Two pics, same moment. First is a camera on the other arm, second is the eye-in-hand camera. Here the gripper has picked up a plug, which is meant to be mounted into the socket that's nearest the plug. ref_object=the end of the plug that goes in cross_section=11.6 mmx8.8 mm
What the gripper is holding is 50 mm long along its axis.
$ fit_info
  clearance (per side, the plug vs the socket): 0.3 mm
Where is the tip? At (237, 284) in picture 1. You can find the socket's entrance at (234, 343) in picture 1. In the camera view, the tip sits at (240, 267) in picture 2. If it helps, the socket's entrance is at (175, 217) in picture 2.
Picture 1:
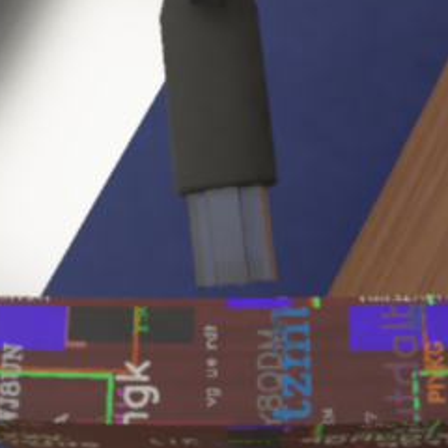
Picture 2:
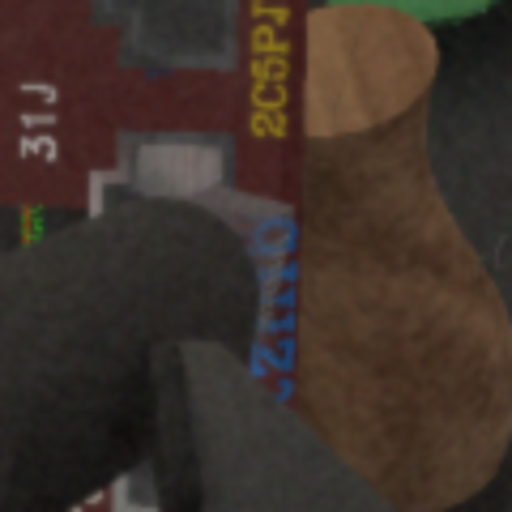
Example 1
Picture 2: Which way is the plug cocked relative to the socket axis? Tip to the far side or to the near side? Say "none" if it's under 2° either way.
far side

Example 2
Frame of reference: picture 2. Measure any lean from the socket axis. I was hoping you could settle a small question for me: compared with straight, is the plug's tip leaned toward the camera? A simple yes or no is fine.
No

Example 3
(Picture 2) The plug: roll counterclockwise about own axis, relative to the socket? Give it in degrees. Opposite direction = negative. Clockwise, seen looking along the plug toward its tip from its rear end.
-10

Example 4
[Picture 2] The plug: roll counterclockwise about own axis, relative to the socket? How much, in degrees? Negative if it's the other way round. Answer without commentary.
-10

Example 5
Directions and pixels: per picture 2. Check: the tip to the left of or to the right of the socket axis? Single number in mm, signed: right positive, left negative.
5.5

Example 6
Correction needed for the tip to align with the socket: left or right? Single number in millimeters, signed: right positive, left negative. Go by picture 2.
-5.5

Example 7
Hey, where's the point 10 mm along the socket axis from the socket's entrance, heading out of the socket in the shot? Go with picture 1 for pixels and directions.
(235, 279)

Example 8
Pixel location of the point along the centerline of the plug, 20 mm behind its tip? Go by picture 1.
(223, 159)

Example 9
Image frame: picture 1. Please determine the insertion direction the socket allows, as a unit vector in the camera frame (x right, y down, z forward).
[0.00, 0.86, -0.51]

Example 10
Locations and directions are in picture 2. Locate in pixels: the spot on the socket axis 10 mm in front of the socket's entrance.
(168, 257)

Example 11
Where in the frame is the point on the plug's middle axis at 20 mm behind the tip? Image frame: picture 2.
(138, 325)

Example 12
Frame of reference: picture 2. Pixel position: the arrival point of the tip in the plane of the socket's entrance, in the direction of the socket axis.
(244, 223)

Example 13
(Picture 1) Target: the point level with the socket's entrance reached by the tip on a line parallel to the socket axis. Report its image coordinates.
(237, 352)

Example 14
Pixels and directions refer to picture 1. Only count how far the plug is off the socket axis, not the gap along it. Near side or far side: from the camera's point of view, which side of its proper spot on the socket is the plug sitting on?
Far side

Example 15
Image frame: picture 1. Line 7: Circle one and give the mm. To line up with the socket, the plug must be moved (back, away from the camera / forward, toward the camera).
Forward, toward the camera, 5.5 mm
